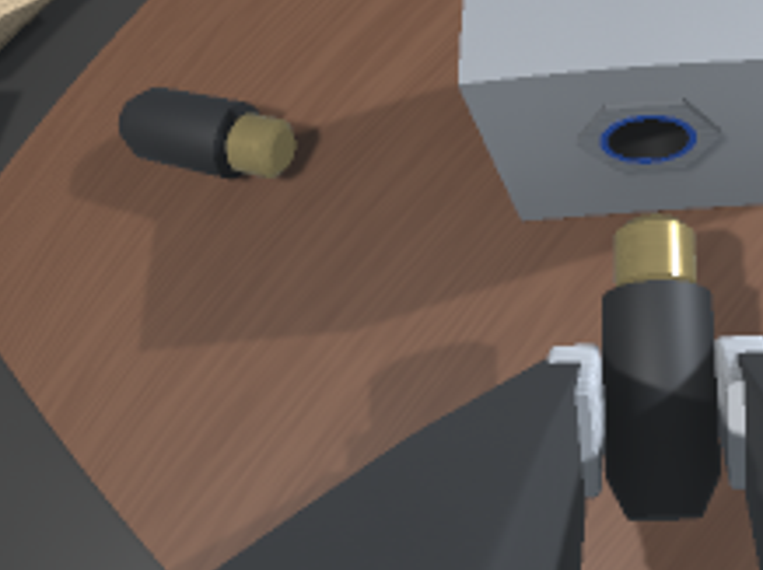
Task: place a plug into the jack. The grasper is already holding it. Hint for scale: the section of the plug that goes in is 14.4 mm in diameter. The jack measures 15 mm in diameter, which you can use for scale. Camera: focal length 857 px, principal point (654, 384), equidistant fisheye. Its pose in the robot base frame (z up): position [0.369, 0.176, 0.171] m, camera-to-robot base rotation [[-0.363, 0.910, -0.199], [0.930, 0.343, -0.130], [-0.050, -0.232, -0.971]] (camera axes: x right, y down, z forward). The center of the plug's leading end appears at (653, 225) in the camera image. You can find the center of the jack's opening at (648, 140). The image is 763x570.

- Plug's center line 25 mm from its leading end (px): (659, 359)
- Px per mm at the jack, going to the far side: 2.7
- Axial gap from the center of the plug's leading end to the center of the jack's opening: 15.2 mm
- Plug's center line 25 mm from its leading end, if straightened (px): (661, 359)
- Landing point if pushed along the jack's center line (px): (649, 152)

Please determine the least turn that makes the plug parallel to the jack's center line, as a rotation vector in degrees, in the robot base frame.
[0, -1, 1]

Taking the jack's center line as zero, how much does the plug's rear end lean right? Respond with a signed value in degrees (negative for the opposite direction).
-1

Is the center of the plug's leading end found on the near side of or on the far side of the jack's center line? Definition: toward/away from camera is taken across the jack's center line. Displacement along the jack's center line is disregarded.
Far side

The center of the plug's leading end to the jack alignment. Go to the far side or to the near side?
Near side

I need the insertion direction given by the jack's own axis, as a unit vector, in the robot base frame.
[-0.91, -0.41, 0.00]

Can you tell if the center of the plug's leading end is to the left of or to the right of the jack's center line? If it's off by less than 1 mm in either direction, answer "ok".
ok

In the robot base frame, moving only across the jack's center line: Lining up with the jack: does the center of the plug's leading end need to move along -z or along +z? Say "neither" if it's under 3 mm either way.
+z
